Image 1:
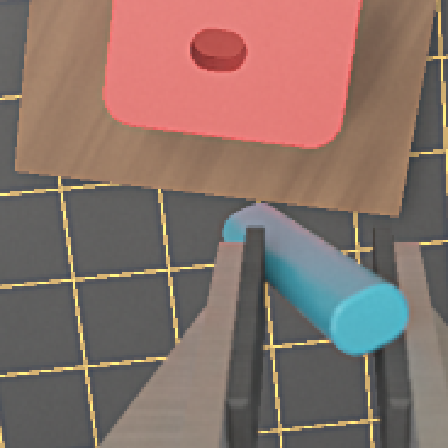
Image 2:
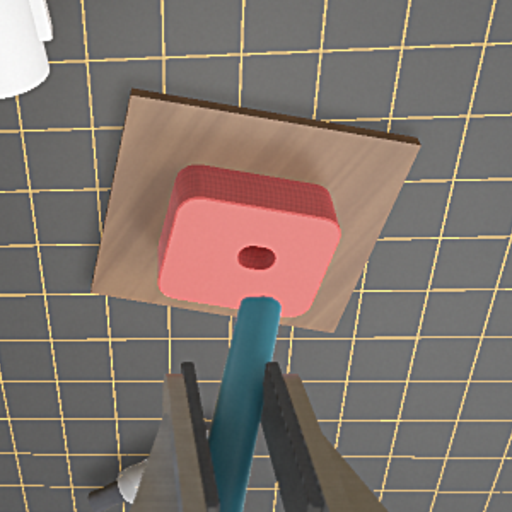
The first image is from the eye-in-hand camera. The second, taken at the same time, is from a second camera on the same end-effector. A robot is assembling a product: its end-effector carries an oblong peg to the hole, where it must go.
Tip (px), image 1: (251, 228)
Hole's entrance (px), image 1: (218, 51)
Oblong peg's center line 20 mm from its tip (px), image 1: (296, 262)
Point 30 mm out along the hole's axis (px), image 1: (216, 103)
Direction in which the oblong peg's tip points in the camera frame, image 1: [-0.29, -0.08, 0.95]
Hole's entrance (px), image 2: (256, 258)
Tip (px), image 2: (260, 304)
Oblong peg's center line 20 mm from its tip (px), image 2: (241, 395)
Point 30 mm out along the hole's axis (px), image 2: (269, 354)
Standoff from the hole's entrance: 3.3 cm
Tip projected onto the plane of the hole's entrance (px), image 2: (246, 200)
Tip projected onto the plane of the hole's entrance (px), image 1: (247, 149)

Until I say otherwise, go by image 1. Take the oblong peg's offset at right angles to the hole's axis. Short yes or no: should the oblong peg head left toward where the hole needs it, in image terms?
Yes

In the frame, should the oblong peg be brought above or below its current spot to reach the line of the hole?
Above

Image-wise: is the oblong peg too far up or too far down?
Too far down

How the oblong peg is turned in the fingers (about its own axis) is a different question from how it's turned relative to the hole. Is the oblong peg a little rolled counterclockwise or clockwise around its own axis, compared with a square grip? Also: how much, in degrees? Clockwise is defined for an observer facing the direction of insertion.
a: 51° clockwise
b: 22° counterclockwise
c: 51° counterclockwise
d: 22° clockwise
b

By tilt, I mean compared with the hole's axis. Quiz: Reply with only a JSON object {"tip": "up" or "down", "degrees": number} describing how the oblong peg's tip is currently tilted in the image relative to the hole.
{"tip": "down", "degrees": 9}

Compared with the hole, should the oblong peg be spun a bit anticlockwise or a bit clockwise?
clockwise

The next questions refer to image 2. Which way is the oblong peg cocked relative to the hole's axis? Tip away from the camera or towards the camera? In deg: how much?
6° towards

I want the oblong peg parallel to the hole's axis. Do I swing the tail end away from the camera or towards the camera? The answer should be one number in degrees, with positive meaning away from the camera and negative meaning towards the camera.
-6
